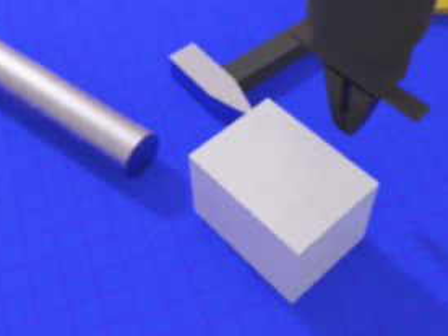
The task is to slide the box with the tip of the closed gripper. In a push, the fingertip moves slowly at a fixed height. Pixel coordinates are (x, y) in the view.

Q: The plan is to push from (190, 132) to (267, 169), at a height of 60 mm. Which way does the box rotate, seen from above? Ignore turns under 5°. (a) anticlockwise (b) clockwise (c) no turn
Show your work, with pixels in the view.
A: In the view, it goes mostly right.
The center of mass is at (279, 197). Projected to the push's height, it's at (281, 175).
The push's line passes through the center of mass.
Pushing right, through the center of mass, slides it with almost no turn.
Answer: c
